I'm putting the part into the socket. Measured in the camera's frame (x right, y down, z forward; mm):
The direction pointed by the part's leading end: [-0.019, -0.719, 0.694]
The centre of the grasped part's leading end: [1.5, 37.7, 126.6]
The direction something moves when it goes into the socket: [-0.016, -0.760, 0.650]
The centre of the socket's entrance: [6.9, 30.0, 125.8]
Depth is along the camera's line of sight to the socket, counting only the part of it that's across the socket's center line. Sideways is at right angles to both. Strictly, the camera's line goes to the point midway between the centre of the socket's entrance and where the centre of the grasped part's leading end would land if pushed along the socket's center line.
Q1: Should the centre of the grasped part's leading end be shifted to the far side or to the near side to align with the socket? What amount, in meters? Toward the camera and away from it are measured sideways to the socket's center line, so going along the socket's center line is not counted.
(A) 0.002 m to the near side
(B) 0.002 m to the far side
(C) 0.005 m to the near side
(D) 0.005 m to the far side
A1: C
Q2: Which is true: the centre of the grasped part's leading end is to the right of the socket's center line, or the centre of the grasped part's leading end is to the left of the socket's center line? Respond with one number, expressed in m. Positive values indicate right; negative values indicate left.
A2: -0.006
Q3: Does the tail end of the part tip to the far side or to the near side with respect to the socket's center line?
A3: near side
